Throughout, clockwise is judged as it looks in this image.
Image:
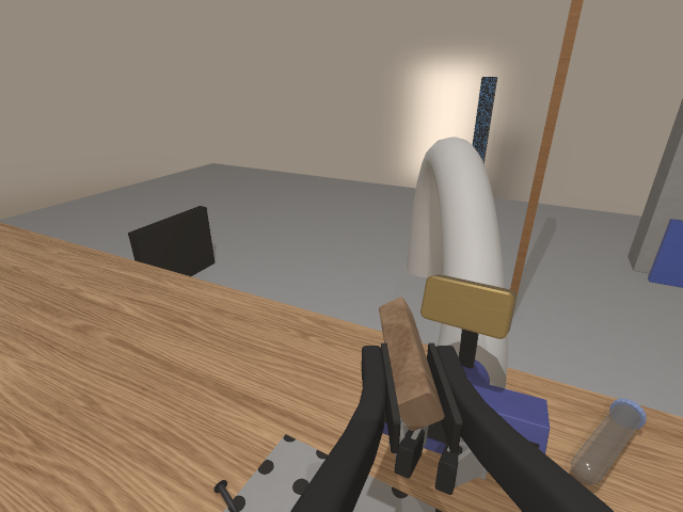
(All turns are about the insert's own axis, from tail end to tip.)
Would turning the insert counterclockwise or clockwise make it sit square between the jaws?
clockwise
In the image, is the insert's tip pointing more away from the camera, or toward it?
away
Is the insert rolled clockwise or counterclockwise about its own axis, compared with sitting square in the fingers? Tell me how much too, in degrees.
29.8° counterclockwise
